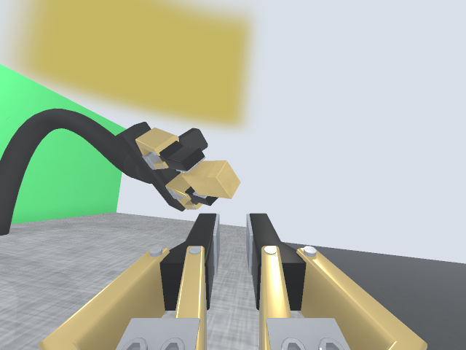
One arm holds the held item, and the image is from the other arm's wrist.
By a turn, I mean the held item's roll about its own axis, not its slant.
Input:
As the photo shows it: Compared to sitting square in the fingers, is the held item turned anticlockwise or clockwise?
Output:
anticlockwise
